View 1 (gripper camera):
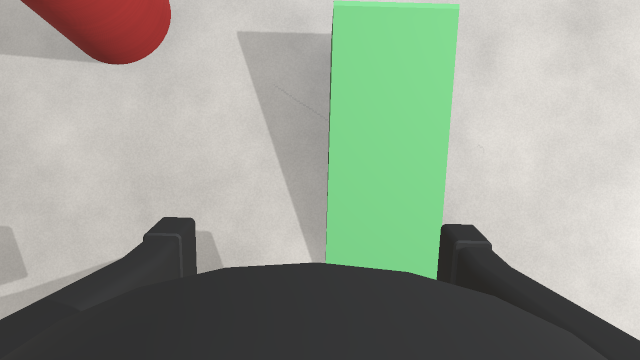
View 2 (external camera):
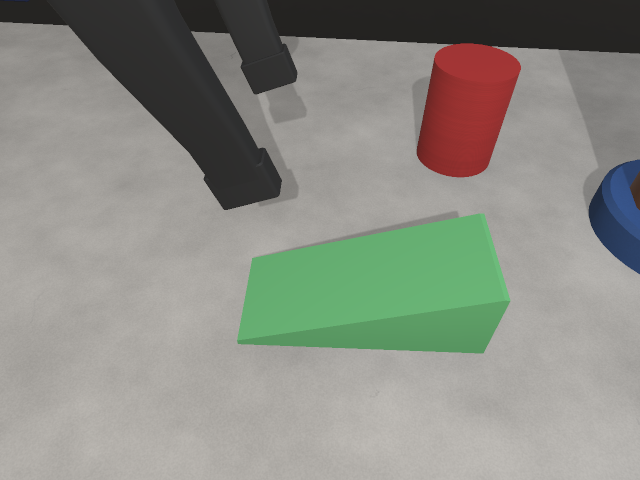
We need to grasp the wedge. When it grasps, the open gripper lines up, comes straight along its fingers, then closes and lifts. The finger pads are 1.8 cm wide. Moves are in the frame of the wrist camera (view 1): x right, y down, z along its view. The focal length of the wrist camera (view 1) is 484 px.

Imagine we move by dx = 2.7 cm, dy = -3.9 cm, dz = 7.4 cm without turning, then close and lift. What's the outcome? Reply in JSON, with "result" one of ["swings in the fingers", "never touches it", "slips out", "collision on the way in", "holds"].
{"result": "holds"}

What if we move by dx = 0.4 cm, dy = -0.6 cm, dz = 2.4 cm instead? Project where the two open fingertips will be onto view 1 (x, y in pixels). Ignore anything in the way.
[226, 225] and [430, 230]

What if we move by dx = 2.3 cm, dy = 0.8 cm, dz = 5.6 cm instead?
[289, 251] and [460, 255]

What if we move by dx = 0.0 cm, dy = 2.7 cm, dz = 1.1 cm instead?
[206, 335] and [428, 341]

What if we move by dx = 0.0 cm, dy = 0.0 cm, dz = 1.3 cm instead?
[207, 246] and [427, 252]

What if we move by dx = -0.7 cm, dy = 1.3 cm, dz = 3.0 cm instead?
[197, 277] and [395, 282]

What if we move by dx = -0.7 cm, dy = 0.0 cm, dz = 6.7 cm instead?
[221, 229] and [383, 233]

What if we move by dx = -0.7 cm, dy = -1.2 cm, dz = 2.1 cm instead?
[193, 207] and [401, 212]

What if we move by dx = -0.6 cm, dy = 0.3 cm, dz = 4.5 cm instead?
[210, 244] and [392, 248]
